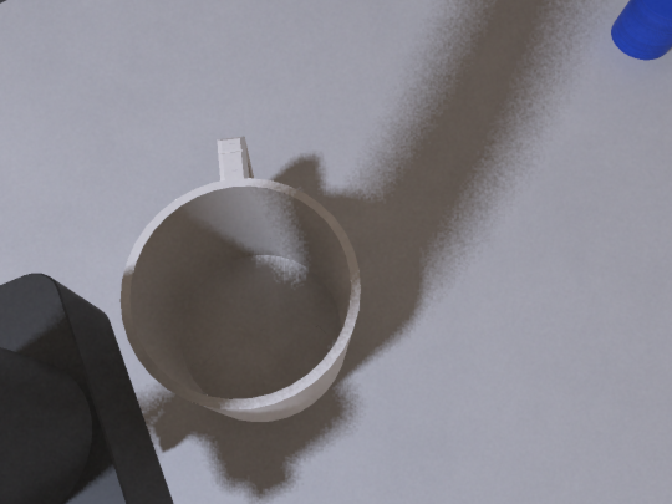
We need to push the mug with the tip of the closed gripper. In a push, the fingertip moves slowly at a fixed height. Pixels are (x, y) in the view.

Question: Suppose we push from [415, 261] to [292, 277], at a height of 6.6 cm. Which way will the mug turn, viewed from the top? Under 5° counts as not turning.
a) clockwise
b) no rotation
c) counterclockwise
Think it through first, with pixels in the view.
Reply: In the view, it goes mostly left.
The center of mass is at [253, 303]. Projected to the push's height, it's at [244, 283].
The push's line passes through the center of mass.
Pushing left, through the center of mass, slides it with almost no turn.
Answer: b
